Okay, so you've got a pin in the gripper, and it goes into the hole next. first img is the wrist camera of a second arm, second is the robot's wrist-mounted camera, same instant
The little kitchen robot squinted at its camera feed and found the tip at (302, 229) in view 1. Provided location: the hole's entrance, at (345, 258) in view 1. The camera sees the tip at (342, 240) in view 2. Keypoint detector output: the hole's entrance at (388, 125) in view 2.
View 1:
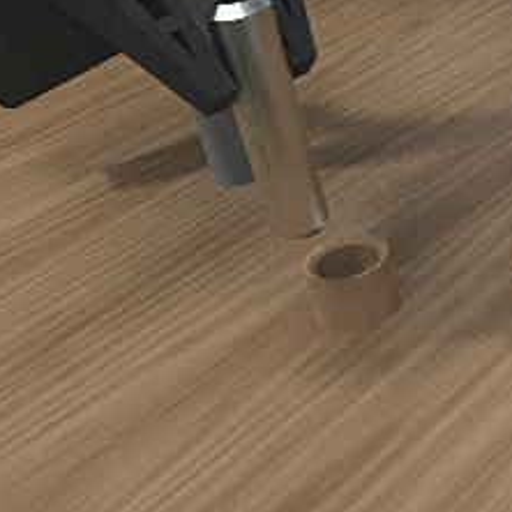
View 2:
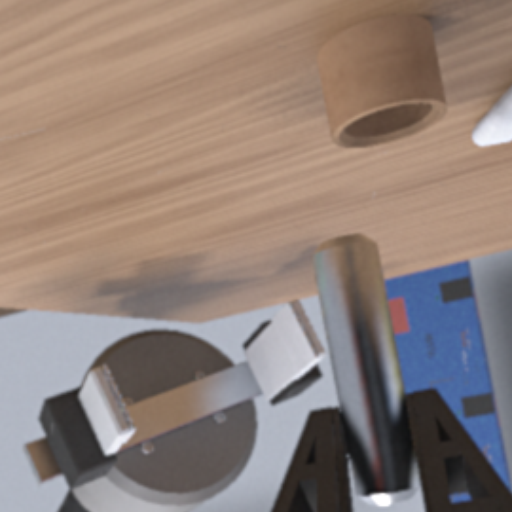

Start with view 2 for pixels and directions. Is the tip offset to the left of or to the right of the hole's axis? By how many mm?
Left, 11.4 mm

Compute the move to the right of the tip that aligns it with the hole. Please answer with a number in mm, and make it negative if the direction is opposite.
11.4

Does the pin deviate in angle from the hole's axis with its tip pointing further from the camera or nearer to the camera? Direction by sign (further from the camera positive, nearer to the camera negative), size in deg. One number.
0

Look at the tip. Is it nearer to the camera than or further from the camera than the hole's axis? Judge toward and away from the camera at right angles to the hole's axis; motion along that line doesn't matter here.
Further

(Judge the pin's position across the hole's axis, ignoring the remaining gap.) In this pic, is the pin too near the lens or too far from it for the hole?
Too far
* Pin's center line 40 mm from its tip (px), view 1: (247, 39)
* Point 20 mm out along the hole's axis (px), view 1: (323, 177)
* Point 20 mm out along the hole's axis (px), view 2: (411, 243)
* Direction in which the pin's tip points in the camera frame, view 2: [-0.19, -0.98, -0.01]
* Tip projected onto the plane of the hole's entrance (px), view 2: (326, 155)
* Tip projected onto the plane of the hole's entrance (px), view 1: (320, 293)
